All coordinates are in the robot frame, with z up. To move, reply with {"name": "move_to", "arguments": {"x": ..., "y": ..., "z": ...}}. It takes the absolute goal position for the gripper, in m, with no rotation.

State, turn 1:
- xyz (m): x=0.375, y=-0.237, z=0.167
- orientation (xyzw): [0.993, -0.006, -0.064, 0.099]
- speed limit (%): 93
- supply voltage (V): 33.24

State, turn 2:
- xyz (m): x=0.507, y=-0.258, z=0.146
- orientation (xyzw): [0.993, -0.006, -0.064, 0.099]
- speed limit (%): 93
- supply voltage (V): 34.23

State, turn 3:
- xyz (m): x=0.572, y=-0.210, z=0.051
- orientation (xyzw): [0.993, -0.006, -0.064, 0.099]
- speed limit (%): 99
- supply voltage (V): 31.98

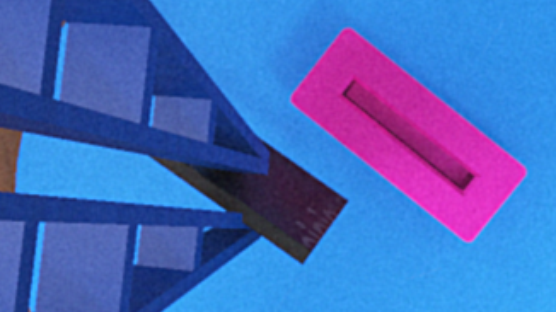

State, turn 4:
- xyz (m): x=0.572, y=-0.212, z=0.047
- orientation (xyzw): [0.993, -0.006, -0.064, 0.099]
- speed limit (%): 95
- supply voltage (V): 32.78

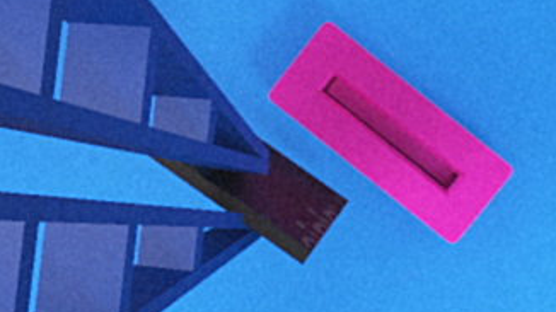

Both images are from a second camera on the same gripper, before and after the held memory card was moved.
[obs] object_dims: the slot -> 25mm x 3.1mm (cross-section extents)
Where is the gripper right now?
x=0.572, y=-0.212, z=0.047
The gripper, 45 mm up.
{"name": "move_to", "arguments": {"x": 0.572, "y": -0.212, "z": 0.092}}
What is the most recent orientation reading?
[0.993, -0.006, -0.064, 0.099]
